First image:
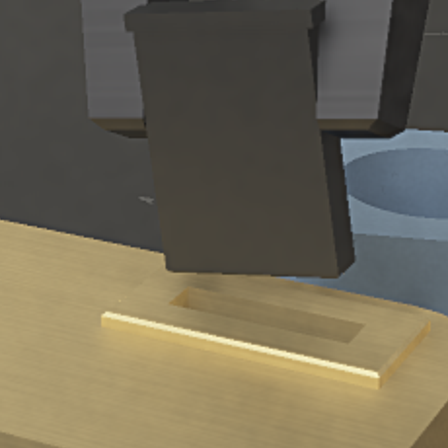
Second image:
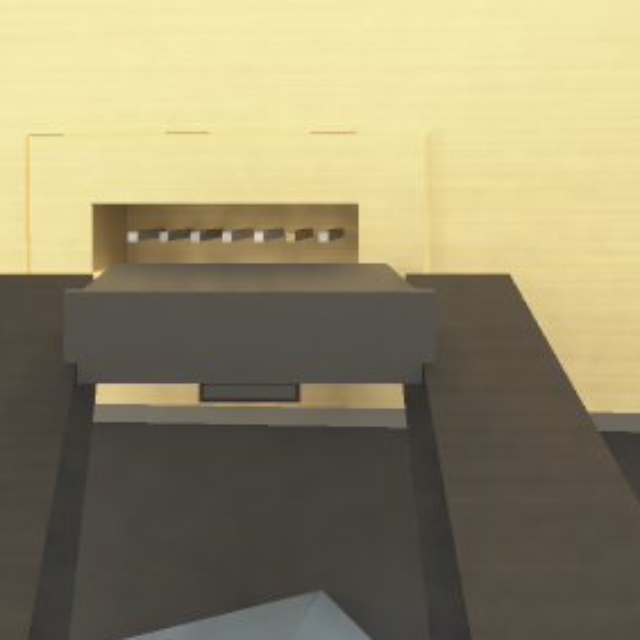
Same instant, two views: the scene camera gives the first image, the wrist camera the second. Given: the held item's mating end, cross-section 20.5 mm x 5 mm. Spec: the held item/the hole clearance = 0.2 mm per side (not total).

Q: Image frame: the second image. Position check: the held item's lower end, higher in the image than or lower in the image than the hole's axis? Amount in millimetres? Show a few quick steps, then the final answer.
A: Leading end at [249, 296], hole at [223, 237]
Gap along the axis ≈ 3.2 mm
Pushed straight in, it lands at [256, 293]
Its miss has a component of 55.3 px toward the bottom of the picture
Scale that way ≈ 13.01 px/mm
Offset = 55.3 / 13.01 = 4.3 mm
Answer: lower, 4.3 mm
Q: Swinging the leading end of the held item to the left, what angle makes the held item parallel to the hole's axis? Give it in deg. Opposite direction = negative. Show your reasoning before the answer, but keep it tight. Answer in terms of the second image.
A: Leading end at [249, 296]
20 mm back along its center line: [249, 322]
If it were straight, that would be at [197, 317]
The difference has a component of 51.4 px to the right
At about 15.25 px/mm, that's 51.4 / 15.25 = 3.4 mm
Its tail end leans asin(3.4 / 20) = 10° that way, so its leading end points to the left
Answer: -10
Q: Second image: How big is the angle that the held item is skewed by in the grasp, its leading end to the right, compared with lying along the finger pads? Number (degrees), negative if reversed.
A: 0
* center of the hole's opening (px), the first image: [265, 314]
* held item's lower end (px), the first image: [260, 268]
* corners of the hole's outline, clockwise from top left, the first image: [167, 304], [188, 286], [366, 324], [348, 343]
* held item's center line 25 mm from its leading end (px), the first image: [230, 47]
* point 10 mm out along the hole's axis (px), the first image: [268, 227]
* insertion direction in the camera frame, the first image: [0.01, 0.97, 0.26]
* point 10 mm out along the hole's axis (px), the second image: [197, 243]
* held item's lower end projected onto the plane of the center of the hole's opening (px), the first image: [259, 295]
